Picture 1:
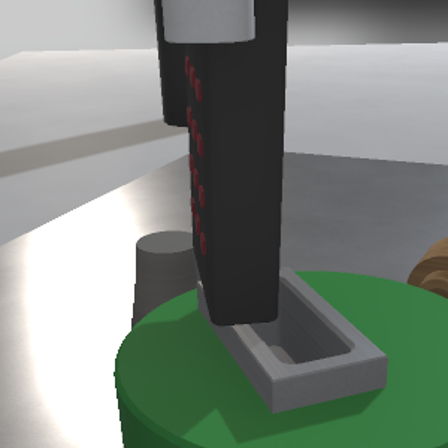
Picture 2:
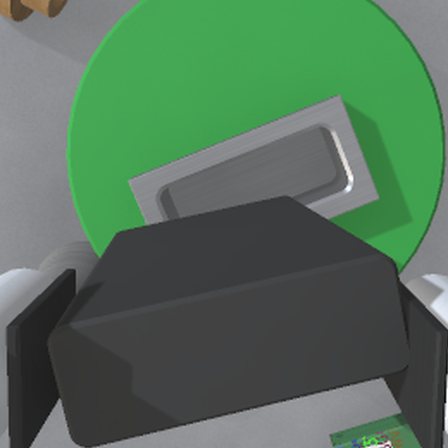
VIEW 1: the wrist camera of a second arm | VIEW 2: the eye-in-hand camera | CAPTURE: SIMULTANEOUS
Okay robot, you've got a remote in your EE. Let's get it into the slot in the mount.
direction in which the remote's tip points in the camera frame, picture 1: [-0.01, 0.85, 0.53]
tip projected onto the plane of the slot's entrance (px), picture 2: [210, 241]
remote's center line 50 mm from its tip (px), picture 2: [221, 292]
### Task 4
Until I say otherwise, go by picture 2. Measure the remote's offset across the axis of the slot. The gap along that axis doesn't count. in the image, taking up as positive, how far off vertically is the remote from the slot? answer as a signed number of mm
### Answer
-13.3 mm
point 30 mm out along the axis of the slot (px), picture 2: [259, 207]
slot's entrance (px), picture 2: [254, 190]
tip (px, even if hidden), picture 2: [209, 244]
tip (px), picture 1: [231, 281]
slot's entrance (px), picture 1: [281, 314]
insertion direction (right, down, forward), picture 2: [-0.02, -0.13, 0.99]
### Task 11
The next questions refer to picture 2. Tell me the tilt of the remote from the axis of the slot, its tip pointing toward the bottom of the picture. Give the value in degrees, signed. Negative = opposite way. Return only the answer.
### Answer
2
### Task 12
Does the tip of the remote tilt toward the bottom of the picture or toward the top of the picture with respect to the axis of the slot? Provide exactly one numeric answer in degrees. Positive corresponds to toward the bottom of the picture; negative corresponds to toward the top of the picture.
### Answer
2
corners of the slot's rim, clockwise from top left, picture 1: [220, 285], [278, 275], [355, 349], [286, 364]
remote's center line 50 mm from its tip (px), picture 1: [230, 90]
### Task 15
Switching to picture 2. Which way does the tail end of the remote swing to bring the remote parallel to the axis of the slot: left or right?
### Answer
left
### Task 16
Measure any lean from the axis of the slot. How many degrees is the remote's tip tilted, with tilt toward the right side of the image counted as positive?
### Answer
-4°
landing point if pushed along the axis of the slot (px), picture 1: [232, 296]
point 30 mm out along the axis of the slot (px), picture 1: [281, 201]
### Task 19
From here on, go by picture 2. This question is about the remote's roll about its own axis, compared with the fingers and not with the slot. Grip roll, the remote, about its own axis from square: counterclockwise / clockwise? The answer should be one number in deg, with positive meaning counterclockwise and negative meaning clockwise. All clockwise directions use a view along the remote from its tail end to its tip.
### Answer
13
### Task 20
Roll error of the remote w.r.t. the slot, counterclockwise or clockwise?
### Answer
clockwise
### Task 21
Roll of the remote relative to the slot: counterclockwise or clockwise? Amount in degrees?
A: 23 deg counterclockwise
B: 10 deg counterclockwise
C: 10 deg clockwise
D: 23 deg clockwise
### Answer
C
